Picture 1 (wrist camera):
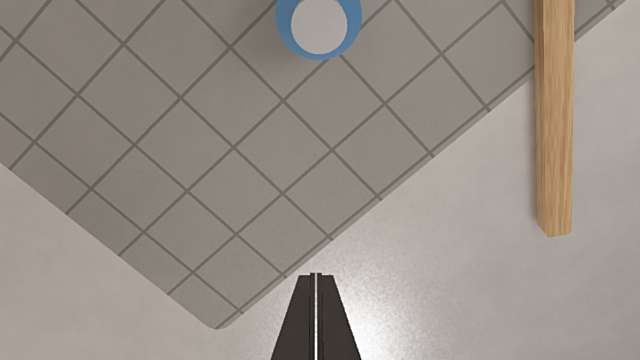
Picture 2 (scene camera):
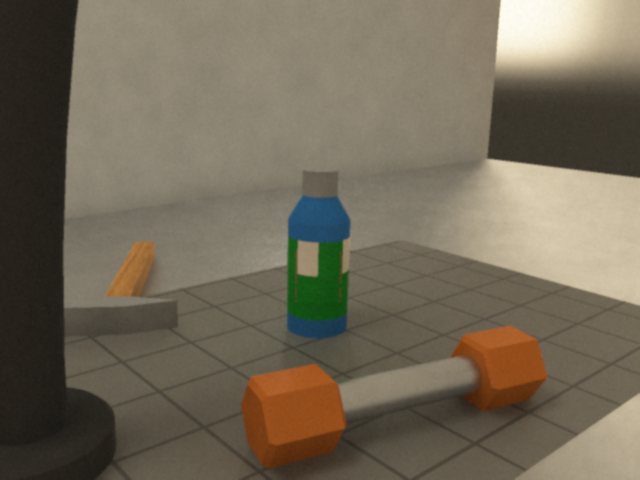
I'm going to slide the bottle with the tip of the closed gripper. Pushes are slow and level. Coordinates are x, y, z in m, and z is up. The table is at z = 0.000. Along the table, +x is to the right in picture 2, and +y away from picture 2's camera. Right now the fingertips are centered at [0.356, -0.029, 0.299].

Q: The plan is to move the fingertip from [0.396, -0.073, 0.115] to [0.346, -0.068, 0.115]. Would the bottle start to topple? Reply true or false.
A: true

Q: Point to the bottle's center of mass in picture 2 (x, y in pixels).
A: [318, 261]
